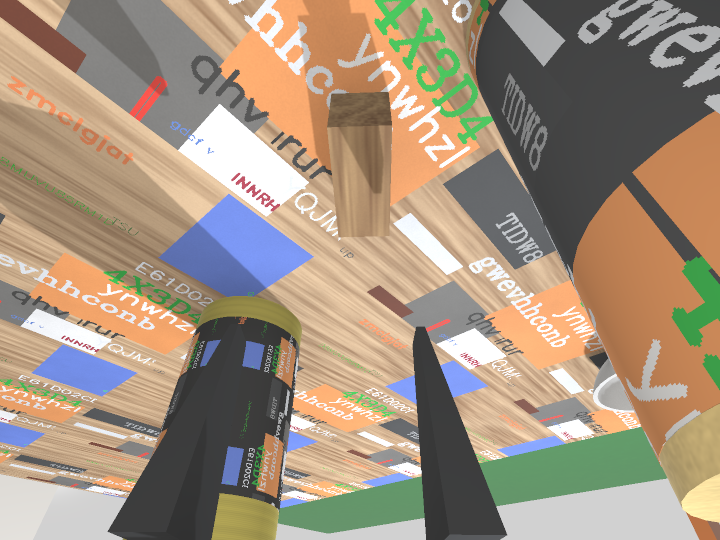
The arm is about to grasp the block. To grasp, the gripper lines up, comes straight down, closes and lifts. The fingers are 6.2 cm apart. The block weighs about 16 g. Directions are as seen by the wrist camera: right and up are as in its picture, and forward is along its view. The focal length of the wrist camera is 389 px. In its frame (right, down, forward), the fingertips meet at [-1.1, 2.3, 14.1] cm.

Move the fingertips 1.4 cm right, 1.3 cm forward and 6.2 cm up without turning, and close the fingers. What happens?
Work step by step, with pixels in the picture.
Open fingertips: [287, 169] and [444, 171]
Their height above the table: 1.2 cm
Way in: clear.
The fingers overlap it by 1.4 cm from their tips.
Width at the pads: 2.1 cm
Once gripped, the pads press on it head-on.
Weight: about 16 g
Center of mass: [362, 168], 0.2 cm horizontally from the middle of where it's gripped
The pads can hold that.
Answer: It's held firmly, and lifts cleanly.

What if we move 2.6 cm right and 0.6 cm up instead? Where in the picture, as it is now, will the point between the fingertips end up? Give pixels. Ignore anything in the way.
[400, 317]

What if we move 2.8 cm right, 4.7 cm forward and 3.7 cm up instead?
[395, 241]

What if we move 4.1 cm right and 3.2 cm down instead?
[443, 421]

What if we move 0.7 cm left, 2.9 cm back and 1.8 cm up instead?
[295, 287]

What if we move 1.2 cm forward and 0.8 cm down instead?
[331, 349]

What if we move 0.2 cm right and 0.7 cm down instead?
[333, 352]
